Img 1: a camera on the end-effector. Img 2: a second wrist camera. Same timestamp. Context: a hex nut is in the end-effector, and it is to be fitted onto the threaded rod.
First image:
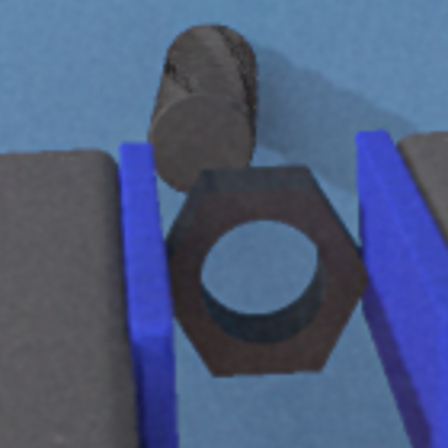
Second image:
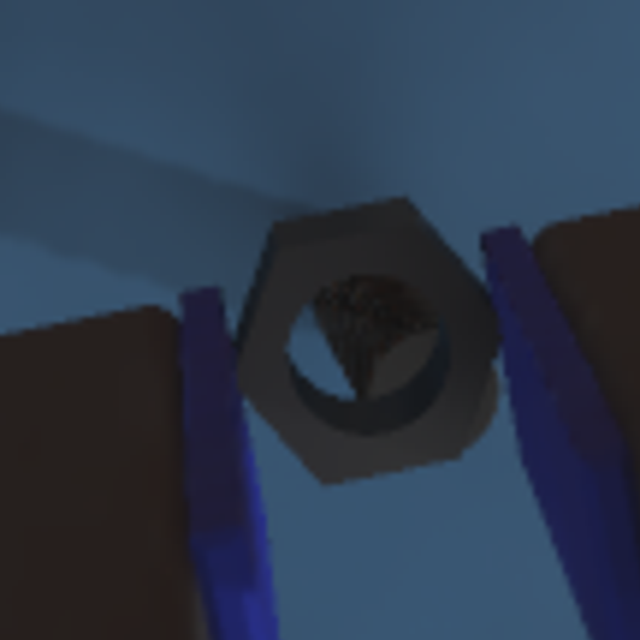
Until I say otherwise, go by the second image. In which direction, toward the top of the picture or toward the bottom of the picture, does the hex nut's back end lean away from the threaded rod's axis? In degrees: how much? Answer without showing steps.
Down, 1 degree

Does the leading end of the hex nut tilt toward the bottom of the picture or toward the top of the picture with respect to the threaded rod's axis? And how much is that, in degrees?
Up, 1 degree

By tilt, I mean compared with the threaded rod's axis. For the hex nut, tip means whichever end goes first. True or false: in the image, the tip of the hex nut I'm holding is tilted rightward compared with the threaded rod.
True

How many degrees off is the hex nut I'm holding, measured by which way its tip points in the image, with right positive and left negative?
5°

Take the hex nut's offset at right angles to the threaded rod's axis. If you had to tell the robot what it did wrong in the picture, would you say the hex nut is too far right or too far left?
I'd say it's too far left.

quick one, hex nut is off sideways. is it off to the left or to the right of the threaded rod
to the left

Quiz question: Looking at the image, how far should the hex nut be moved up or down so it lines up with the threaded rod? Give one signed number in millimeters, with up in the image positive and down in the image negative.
-4.3 mm

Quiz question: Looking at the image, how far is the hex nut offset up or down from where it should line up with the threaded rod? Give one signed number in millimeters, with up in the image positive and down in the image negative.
+4.3 mm
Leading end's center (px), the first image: x=256, y=254
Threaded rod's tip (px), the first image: x=200, y=144
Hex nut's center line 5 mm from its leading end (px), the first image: x=263, y=282
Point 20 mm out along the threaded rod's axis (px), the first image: x=186, y=250
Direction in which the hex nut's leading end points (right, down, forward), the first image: [-0.05, -0.08, 1.00]
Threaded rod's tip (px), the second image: x=433, y=393
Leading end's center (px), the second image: x=360, y=321
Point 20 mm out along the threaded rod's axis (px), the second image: x=525, y=538
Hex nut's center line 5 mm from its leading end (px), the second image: x=369, y=354
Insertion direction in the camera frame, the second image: [-0.13, -0.07, 0.99]
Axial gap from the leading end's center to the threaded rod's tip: 4.3 mm
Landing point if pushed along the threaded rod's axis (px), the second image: x=345, y=296
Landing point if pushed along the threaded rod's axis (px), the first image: x=257, y=231
